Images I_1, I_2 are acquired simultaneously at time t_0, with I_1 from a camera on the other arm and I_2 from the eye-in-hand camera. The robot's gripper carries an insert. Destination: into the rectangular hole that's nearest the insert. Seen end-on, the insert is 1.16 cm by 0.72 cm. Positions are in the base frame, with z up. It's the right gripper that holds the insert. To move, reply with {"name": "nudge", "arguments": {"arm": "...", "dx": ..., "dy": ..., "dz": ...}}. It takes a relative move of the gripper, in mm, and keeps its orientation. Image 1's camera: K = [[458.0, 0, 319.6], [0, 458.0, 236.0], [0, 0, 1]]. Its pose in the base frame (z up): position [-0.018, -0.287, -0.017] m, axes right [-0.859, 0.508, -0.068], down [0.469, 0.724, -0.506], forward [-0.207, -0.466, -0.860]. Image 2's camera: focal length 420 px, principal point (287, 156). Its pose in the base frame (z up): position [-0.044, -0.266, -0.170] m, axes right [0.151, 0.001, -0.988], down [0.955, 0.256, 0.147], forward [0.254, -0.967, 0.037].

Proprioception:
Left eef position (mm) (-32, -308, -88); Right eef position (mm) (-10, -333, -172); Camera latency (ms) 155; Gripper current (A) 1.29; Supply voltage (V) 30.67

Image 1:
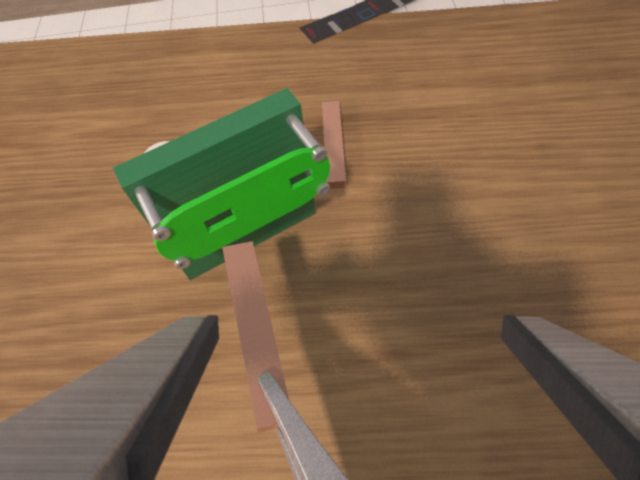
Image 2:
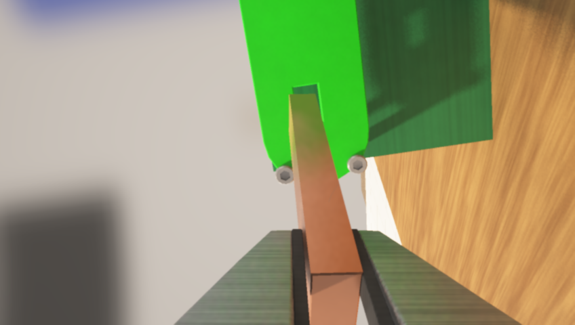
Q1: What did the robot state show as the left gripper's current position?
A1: (-32, -308, -88)
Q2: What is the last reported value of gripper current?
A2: 1.29 A
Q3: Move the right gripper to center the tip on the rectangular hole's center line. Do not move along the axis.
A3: {"name": "nudge", "arguments": {"arm": "right", "dx": 0, "dy": 0, "dz": -3}}
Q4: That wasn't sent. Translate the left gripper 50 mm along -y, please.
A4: {"name": "nudge", "arguments": {"arm": "left", "dx": 0, "dy": -50, "dz": 0}}
